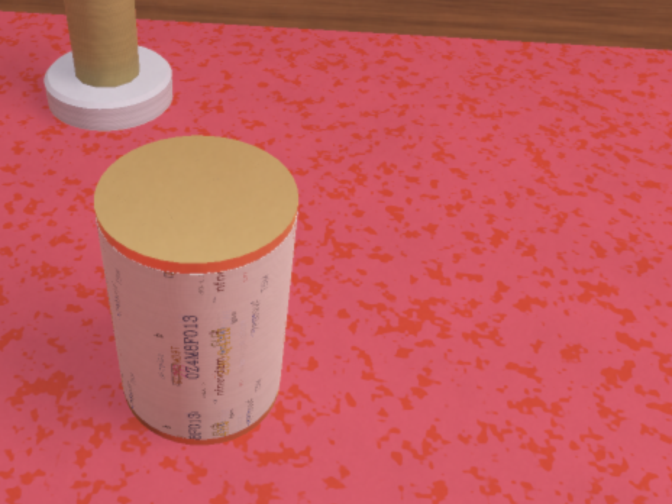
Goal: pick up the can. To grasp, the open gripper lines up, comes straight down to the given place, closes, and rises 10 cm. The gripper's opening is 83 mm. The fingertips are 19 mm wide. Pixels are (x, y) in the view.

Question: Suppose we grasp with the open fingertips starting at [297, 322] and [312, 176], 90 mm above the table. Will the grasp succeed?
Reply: No
